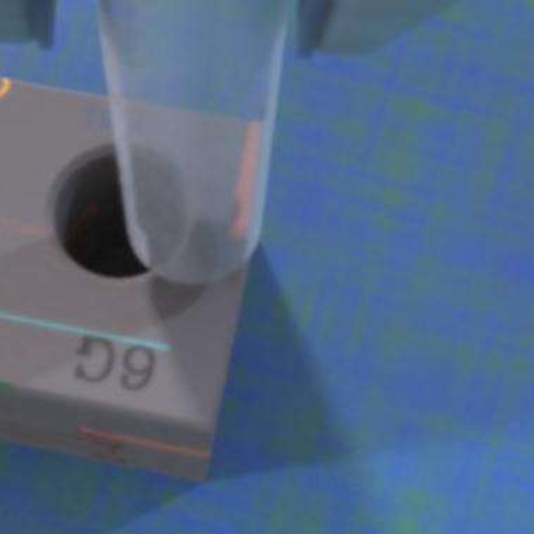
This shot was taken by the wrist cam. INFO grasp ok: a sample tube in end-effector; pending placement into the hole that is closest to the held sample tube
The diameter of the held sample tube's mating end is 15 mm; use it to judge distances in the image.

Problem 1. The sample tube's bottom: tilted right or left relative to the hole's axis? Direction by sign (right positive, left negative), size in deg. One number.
1
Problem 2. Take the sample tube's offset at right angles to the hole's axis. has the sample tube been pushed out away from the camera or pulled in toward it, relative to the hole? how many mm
pulled in toward the camera, 4 mm
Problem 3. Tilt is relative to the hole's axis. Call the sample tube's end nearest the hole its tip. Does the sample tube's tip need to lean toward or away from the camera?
It needs to lean away from the camera.
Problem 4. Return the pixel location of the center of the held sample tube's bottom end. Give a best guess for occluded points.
(194, 225)
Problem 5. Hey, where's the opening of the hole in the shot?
(119, 212)
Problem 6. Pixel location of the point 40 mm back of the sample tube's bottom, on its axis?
(192, 13)
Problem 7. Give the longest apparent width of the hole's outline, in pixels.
135 px
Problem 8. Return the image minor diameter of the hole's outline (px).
125 px
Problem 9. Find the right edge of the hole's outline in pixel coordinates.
(187, 209)
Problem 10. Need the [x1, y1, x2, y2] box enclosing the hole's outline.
[53, 150, 187, 275]
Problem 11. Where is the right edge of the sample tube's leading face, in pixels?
(253, 223)
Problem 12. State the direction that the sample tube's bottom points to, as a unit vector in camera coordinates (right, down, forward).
[0.07, 0.26, 0.96]
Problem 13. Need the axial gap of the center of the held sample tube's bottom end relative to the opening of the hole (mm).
4 mm
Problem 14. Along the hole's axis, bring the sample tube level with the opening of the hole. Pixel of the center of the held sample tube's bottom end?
(193, 237)
